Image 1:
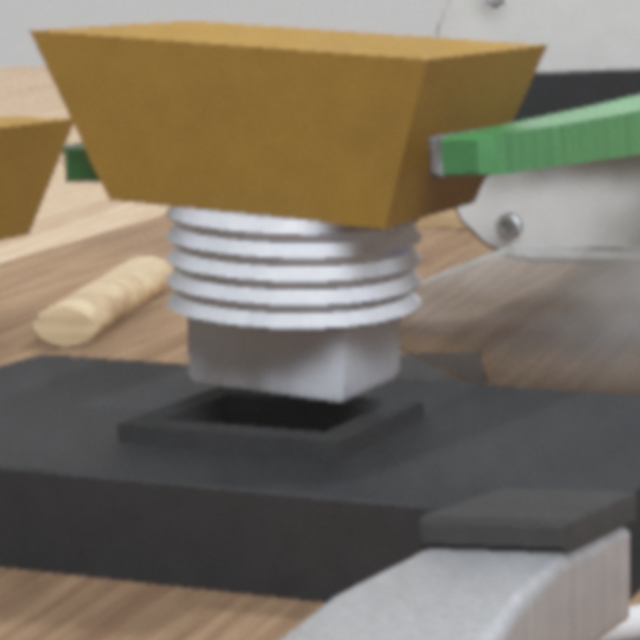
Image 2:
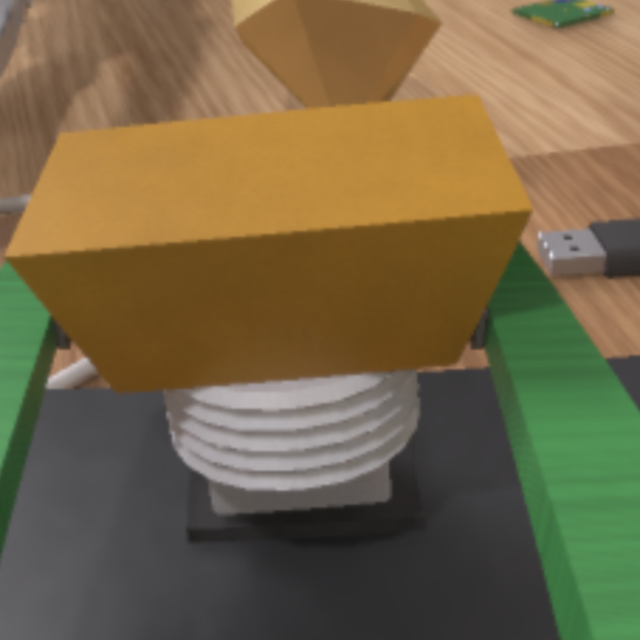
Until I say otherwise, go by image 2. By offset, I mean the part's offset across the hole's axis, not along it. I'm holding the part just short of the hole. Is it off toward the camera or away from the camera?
It's off toward the camera.

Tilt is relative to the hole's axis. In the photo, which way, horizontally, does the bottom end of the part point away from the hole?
Right
